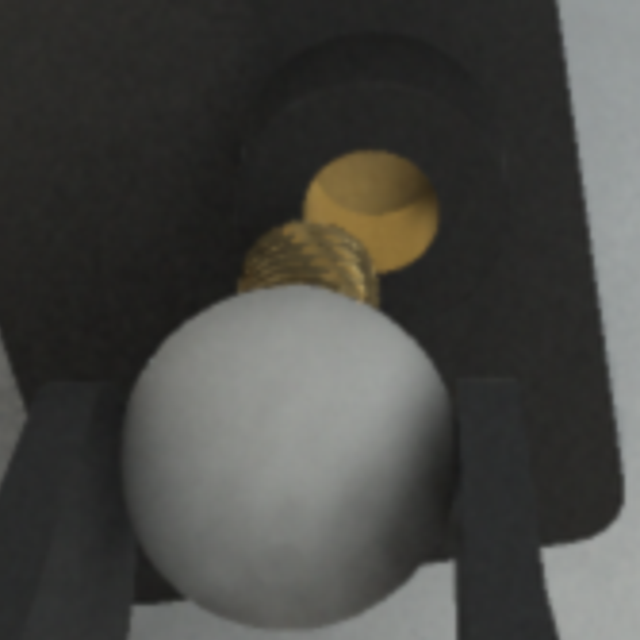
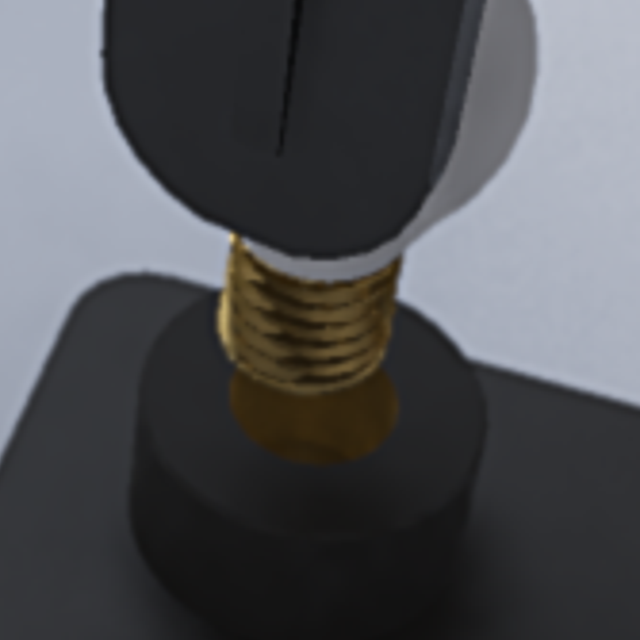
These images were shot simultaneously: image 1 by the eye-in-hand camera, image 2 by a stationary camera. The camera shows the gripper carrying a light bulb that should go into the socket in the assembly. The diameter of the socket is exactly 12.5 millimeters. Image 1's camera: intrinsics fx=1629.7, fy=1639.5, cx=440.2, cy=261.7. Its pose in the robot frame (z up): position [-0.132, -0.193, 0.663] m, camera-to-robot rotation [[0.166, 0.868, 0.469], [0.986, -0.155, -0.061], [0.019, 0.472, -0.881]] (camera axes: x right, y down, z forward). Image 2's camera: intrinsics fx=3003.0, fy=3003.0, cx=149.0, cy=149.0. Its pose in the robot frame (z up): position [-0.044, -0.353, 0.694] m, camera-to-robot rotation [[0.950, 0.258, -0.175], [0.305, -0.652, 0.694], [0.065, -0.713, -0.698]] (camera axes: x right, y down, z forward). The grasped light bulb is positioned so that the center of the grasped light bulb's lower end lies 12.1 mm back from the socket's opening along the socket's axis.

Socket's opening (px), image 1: x=371, y=213
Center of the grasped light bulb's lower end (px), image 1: x=309, y=278
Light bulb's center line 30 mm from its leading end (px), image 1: x=287, y=485
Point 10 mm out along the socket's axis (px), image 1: x=369, y=264
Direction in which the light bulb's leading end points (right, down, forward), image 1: [-0.02, -0.47, 0.88]
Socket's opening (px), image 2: x=313, y=399
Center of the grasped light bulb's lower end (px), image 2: x=303, y=335
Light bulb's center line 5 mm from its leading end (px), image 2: x=310, y=286
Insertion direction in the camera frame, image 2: [-0.06, 0.71, 0.70]
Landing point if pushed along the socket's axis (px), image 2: x=286, y=447
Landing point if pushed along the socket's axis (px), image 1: x=316, y=215
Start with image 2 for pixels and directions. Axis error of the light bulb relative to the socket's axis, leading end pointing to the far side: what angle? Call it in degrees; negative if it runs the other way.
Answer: 0
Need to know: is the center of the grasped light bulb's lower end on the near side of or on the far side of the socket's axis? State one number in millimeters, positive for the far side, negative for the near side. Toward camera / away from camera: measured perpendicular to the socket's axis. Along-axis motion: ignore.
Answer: -5
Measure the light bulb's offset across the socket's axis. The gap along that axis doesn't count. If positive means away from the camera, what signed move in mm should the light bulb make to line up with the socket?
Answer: +5 mm
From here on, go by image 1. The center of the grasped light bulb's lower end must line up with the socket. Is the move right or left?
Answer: Right
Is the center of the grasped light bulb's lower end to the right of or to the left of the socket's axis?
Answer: Left
